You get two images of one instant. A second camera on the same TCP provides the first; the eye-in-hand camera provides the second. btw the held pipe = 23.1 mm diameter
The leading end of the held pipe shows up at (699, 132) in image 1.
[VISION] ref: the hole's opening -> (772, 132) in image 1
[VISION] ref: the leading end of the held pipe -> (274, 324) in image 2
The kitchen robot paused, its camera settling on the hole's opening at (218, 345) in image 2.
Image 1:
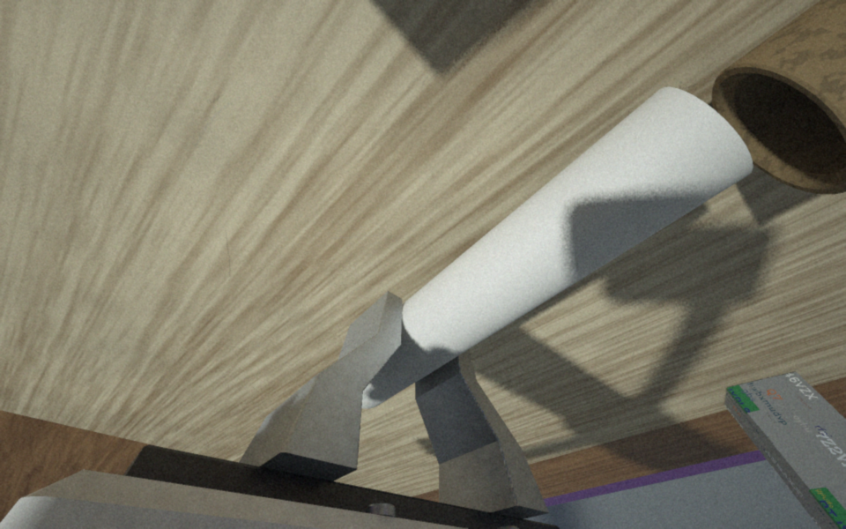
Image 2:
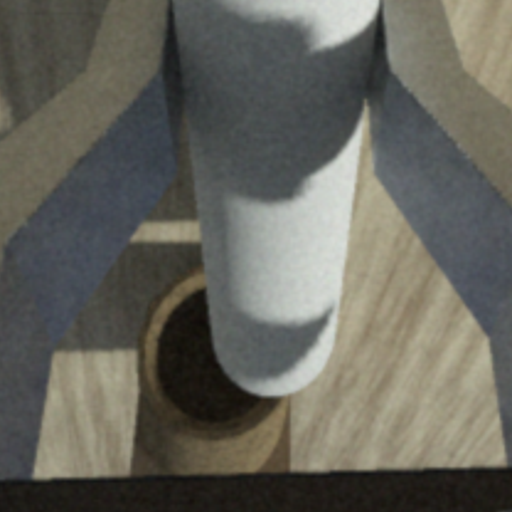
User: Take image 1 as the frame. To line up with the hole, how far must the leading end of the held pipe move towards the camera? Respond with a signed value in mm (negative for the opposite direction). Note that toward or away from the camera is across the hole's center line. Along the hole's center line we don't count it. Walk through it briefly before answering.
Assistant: Image 1: tip at (699, 132), hole at (772, 132)
Image 2: tip at (274, 324), hole at (218, 345)
Let g be the gap along the axis, d the offset away from image 1's camera, and s the offset downward in image 1
s ≈ -7.5 mm
In image 1 it looks 6.6 mm out along the axis: 0.92 g + 0.38 d + 0.02 s = 6.6
In image 2 it looks 10.1 mm across the axis (right is positive): -0.7 d - 0.71 s = 10.1
Solving: g = 10.2 mm, d = -6.8 mm
Final answer: -6.8
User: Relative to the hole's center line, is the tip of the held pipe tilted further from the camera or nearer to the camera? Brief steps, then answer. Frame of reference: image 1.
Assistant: If it were straight, the held pipe would be seen about 72° from end-on
It's seen about 74° from end-on
Its tail end leans 74 - 72 = 2° further from the camera, so its tip points nearer to the camera
Final answer: Nearer
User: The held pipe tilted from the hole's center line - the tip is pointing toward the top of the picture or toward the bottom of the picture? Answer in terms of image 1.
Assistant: Up
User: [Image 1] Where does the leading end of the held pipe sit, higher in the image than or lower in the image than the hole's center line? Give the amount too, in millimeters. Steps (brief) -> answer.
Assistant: Tip at (699, 132), hole at (772, 132)
Gap along the axis ≈ 10.2 mm
Pushed straight in, it lands at (762, 91)
Its miss has a component of 41.5 px toward the top of the picture
Scale that way ≈ 5.52 px/mm
Offset = 41.5 / 5.52 = 7.5 mm
Final answer: 7.5 mm higher
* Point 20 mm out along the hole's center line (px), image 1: (663, 198)
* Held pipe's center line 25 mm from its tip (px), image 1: (583, 216)
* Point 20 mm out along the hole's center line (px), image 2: (221, 303)
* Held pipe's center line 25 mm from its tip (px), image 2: (274, 267)
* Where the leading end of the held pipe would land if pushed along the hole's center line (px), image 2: (270, 344)
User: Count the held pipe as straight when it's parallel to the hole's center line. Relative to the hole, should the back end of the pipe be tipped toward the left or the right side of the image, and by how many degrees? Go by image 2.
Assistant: Toward the right side, 4 degrees
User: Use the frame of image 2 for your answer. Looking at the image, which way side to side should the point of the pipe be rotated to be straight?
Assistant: Left
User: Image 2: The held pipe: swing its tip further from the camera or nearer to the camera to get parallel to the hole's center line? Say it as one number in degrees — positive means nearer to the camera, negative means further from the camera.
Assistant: 1
